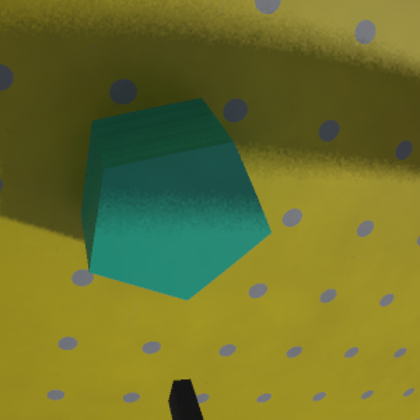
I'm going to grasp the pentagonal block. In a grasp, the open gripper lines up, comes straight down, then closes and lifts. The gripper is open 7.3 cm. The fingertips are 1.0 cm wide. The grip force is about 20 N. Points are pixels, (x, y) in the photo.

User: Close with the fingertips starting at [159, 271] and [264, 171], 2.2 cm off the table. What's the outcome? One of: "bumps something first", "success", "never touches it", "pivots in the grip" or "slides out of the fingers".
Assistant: success
